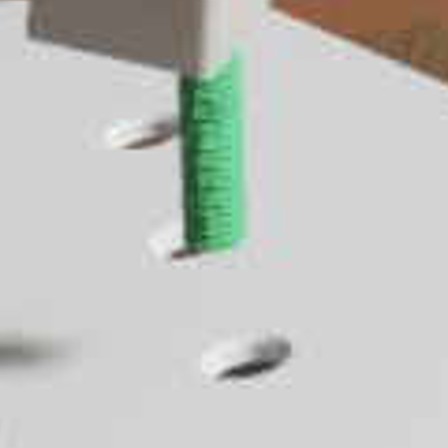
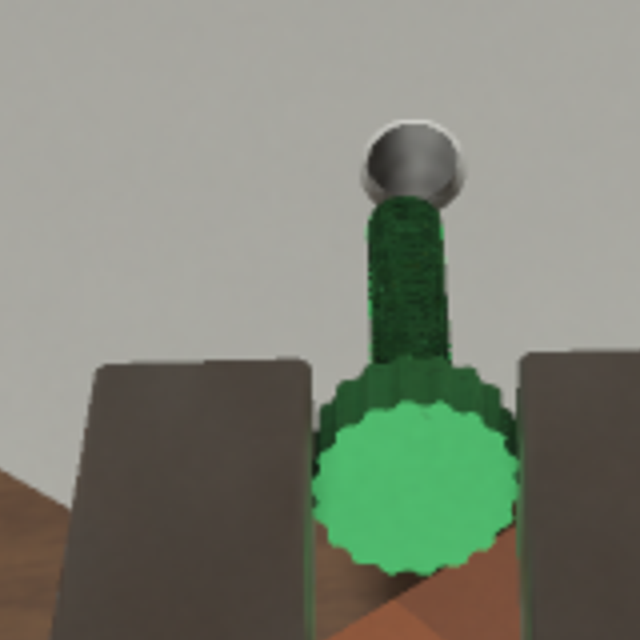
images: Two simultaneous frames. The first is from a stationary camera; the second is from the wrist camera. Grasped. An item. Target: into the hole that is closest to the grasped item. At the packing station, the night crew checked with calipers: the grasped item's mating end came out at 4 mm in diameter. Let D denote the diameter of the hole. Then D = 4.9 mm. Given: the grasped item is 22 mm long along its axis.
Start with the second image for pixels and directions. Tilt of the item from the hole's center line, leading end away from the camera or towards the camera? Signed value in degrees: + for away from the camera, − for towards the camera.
-7
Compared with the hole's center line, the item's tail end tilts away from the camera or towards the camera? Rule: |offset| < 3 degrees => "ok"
Away
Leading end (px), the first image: (215, 239)
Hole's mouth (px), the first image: (246, 356)
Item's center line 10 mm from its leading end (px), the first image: (210, 90)
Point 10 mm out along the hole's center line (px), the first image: (220, 210)
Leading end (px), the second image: (404, 226)
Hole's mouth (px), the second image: (413, 168)
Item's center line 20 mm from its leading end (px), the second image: (414, 457)
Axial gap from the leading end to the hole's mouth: 8.3 mm
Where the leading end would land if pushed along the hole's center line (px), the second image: (404, 161)
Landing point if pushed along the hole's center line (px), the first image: (236, 360)
